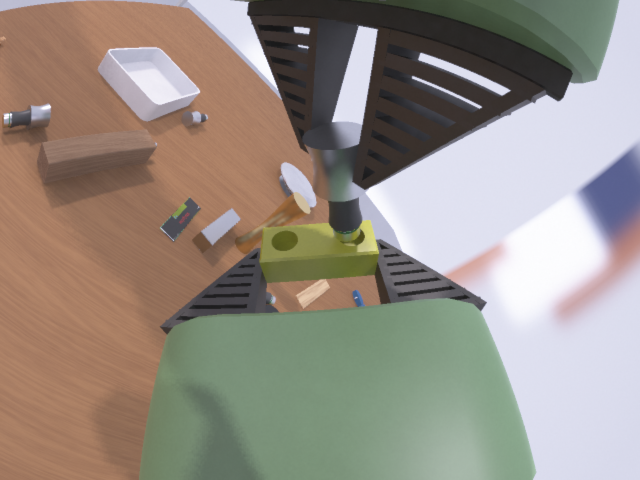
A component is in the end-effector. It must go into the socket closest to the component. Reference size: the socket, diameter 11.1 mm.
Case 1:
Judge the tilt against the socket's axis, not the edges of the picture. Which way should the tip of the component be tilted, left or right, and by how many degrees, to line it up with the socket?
Left, 6 degrees
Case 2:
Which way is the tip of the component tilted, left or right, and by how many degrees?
Right, 6 degrees
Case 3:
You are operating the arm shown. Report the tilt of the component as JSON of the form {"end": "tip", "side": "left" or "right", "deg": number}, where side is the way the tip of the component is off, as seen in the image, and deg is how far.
{"end": "tip", "side": "right", "deg": 6}
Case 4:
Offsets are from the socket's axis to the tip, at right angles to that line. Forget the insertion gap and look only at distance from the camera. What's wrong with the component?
Too close to the camera.
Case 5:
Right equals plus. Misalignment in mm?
-1.9 mm
